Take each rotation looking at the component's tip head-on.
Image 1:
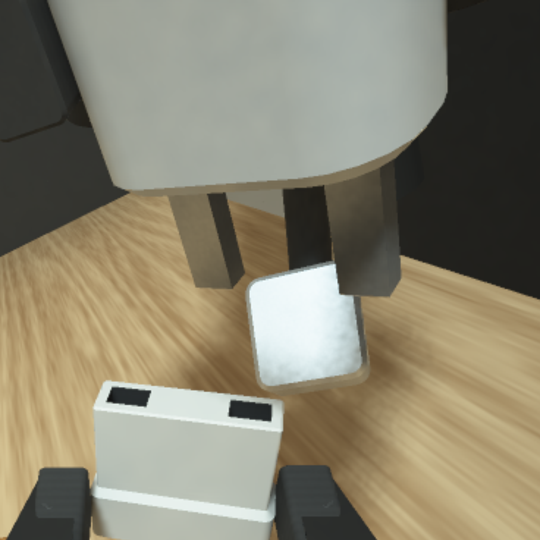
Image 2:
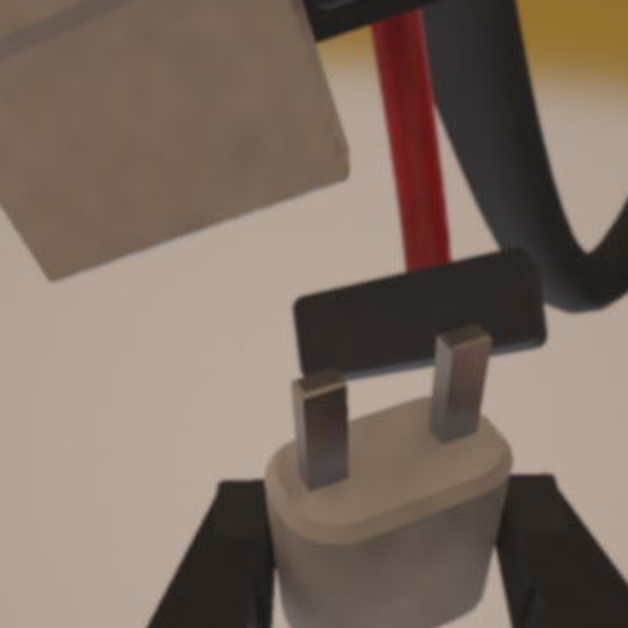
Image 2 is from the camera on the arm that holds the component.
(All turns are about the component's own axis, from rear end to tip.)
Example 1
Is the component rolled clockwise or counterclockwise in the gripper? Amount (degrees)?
counterclockwise, 24°
